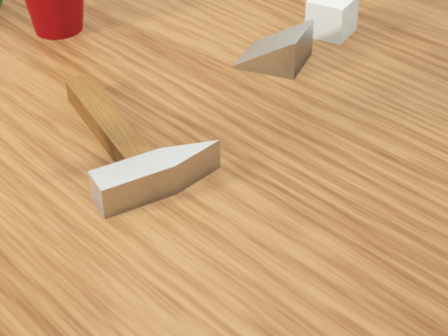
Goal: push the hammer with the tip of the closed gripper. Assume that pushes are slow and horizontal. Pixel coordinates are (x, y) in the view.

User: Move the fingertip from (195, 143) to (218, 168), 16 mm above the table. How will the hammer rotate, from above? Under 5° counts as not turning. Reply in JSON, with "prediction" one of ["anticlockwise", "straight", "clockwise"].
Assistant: {"prediction": "clockwise"}
